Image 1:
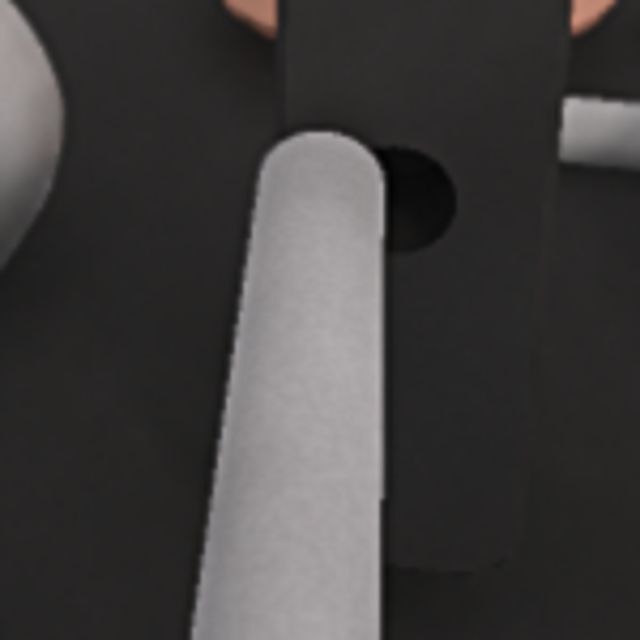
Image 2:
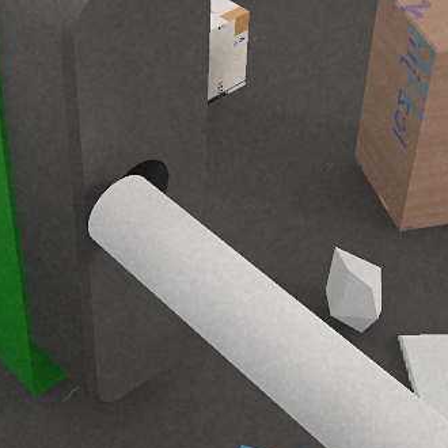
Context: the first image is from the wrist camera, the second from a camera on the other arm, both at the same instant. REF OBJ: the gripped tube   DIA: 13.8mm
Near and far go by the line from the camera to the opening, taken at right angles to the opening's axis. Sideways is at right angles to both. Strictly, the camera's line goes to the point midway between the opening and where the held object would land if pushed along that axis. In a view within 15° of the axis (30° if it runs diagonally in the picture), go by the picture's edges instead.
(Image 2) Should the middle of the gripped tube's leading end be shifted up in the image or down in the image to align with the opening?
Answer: Up

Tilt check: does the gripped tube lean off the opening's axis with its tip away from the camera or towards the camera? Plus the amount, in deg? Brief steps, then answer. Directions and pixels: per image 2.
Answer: If it were straight, the gripped tube would be seen about 54° from end-on
It's seen about 58° from end-on
Its back end leans 58 - 54 = 4° away from the camera, so its tip points towards the camera
Answer: Towards, 4°

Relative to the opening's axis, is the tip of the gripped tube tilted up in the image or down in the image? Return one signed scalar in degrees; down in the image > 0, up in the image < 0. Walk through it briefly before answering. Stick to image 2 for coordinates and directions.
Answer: Tip at (119, 208)
50 mm back along its center line: (344, 399)
If it were straight, that would be at (343, 391)
The difference has a component of 6.3 px down in the image
At about 7.03 px/mm, that's 6.3 / 7.03 = 0.9 mm
Its back end leans asin(0.9 / 50) = 1° that way, so its tip points up in the image
Answer: -1

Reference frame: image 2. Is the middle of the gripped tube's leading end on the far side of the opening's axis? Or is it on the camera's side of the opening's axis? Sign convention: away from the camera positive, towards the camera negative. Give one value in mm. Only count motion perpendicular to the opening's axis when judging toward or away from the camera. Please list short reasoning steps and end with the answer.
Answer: Image 2: tip at (119, 208), opening at (139, 193)
Image 1: tip at (320, 184), opening at (392, 201)
Let g be the gap along the axis, d the offset away from image 2's camera, and s the offset downward in image 2
s ≈ 4.3 mm
In image 2 it looks -1.2 mm out along the axis: 0.82 g + 0.58 d - 0.01 s = -1.2
In image 1 it looks -8.0 mm across the axis (right is positive): 0.56 d - 0.83 s = -8.0
Solving: g = 4.2 mm, d = -7.9 mm
Answer: -7.9
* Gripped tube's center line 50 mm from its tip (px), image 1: (295, 508)
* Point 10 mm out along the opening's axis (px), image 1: (391, 246)
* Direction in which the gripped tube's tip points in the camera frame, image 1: [0.18, -0.48, 0.86]
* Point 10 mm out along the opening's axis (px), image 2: (176, 222)
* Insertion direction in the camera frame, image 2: [-0.61, -0.47, 0.64]
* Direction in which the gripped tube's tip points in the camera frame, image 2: [-0.63, -0.50, 0.59]
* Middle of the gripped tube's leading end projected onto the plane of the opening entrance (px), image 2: (104, 196)
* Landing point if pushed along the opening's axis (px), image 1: (323, 167)
